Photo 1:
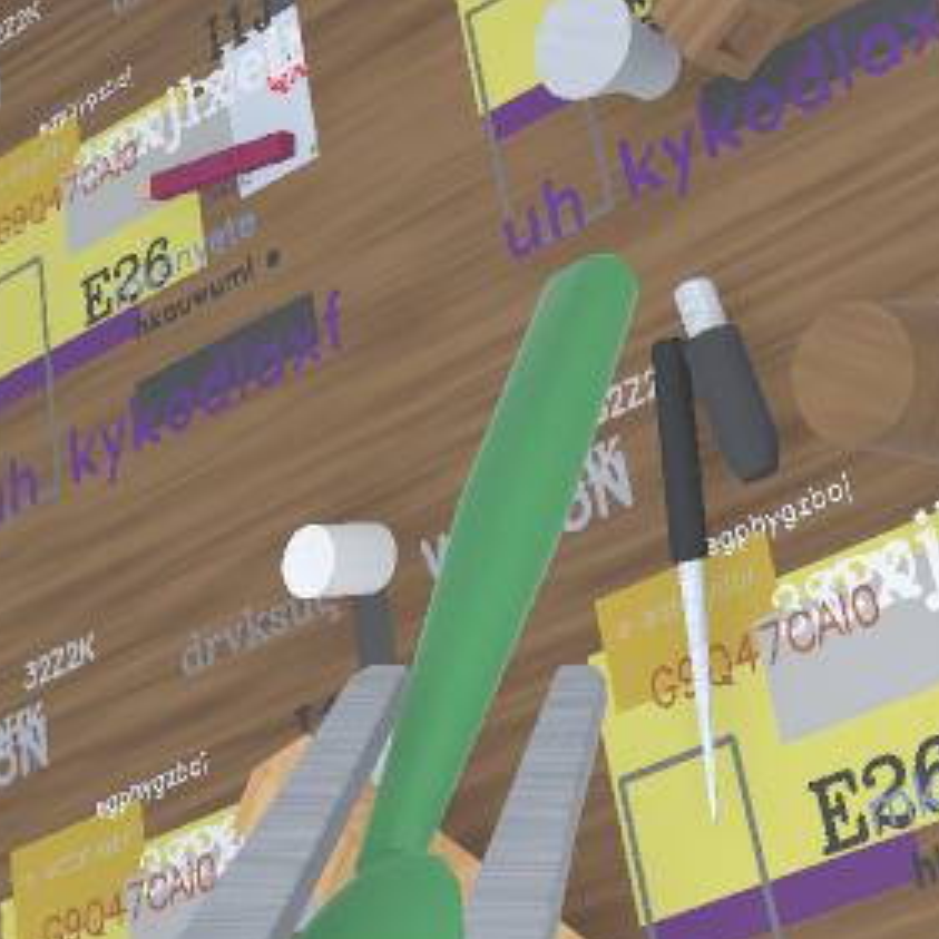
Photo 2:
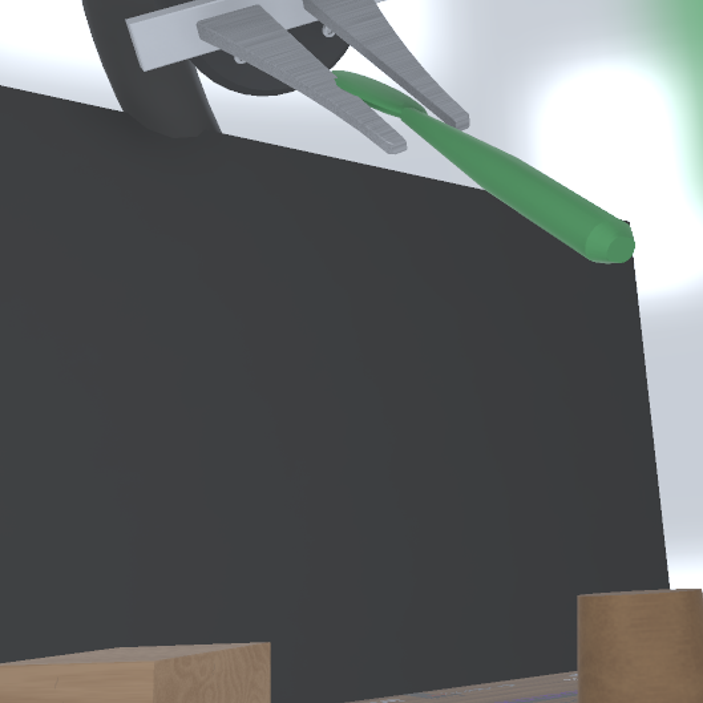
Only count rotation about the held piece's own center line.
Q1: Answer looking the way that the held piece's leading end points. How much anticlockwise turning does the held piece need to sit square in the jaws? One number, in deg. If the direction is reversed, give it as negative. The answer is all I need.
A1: -30
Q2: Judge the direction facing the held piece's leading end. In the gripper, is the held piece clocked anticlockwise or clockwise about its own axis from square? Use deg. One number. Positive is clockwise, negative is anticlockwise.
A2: +30
